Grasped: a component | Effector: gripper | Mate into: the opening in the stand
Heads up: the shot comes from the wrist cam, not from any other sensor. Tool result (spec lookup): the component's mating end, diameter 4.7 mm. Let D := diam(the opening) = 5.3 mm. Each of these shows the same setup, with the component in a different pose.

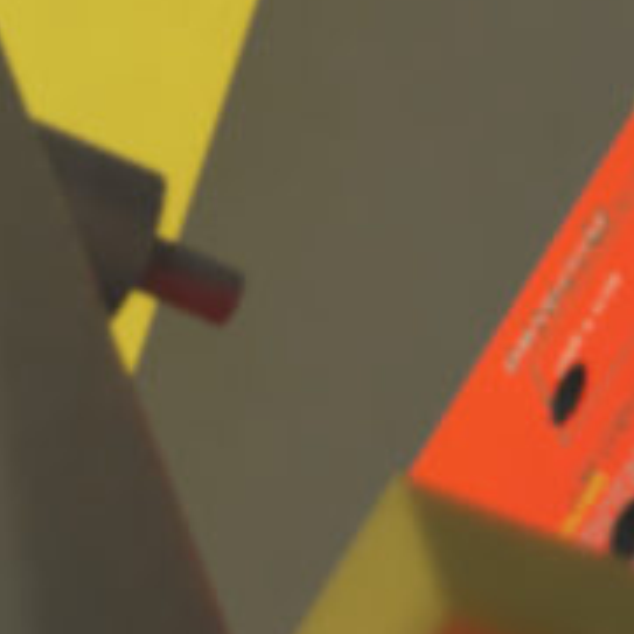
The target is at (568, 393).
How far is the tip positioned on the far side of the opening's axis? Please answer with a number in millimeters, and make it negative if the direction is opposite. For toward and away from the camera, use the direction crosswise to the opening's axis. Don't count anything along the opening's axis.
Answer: -0.7
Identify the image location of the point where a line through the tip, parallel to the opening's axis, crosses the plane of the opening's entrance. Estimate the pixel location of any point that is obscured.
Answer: (556, 433)
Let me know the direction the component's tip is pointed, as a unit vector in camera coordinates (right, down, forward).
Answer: [0.91, 0.39, 0.15]

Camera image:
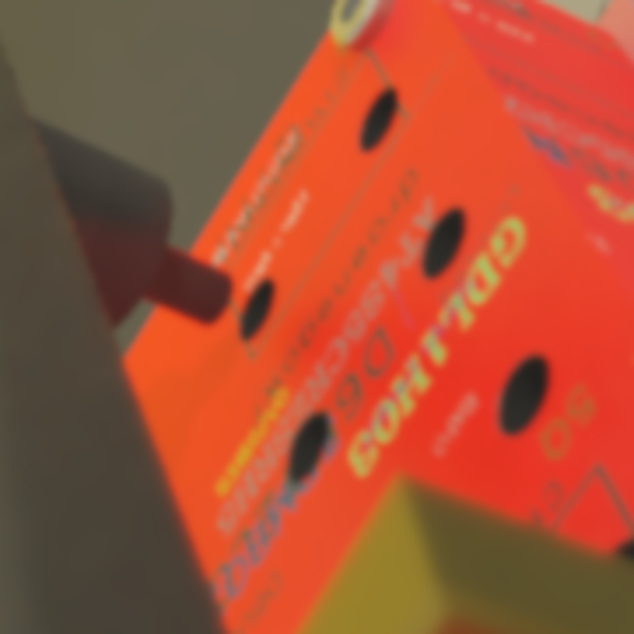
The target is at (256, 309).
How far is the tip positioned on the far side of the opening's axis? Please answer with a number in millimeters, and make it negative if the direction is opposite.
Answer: -1.1
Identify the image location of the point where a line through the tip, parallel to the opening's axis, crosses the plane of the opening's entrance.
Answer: (259, 317)
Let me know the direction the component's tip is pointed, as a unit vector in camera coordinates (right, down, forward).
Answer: [0.86, 0.40, 0.32]

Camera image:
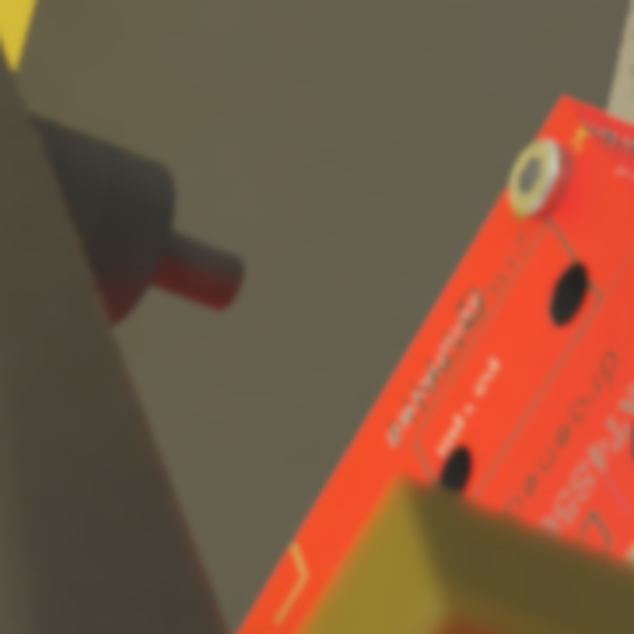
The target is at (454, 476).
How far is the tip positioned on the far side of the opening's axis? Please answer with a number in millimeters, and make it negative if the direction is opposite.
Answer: -3.6
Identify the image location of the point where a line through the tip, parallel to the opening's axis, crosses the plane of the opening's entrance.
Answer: (509, 383)
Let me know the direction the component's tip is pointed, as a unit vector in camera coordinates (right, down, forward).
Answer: [0.89, 0.35, 0.30]
